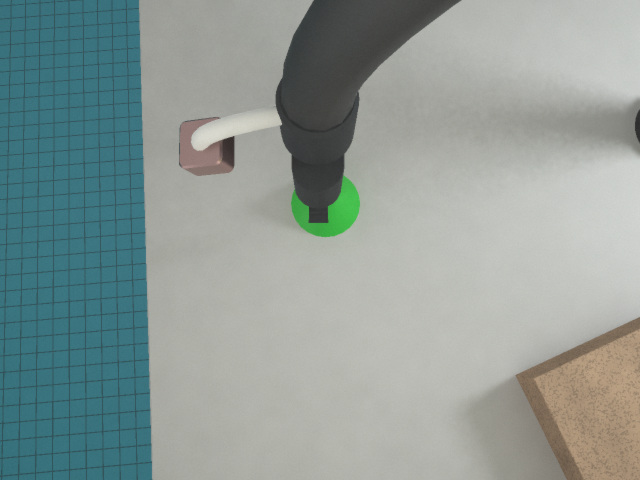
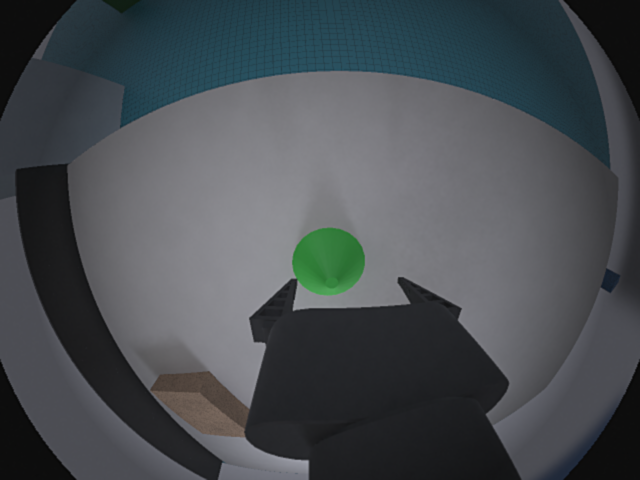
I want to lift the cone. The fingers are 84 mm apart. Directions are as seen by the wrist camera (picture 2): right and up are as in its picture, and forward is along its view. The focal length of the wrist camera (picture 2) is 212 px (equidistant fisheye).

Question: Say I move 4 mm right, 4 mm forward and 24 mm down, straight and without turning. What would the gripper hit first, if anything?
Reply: Nothing

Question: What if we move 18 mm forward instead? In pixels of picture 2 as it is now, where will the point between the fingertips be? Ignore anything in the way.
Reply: (346, 277)
